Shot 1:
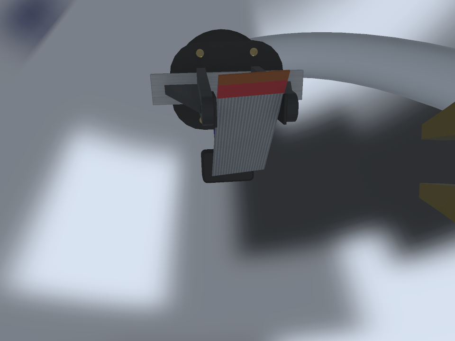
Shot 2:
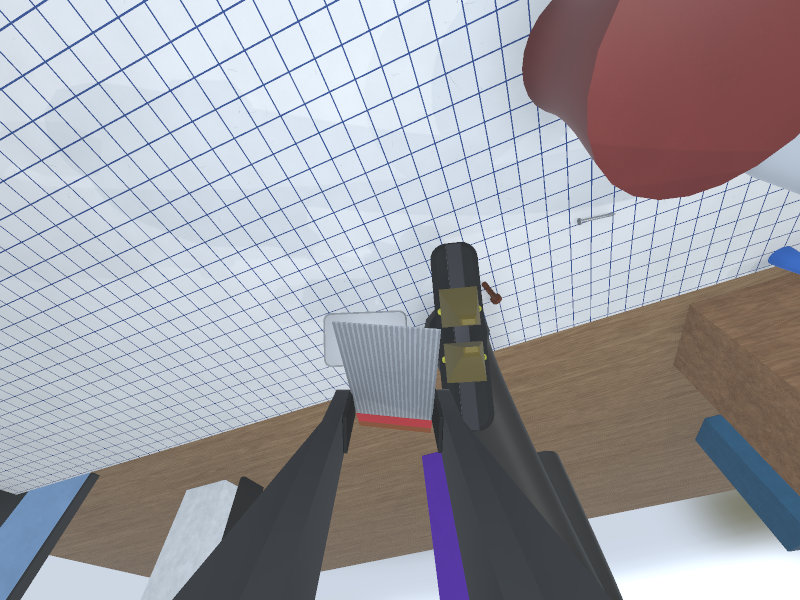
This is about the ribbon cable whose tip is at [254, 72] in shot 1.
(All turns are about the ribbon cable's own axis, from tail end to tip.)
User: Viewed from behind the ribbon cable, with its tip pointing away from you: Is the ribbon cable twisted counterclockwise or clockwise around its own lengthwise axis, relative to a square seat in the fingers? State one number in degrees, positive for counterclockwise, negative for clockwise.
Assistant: -7
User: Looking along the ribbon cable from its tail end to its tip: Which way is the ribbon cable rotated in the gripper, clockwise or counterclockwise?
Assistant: Clockwise
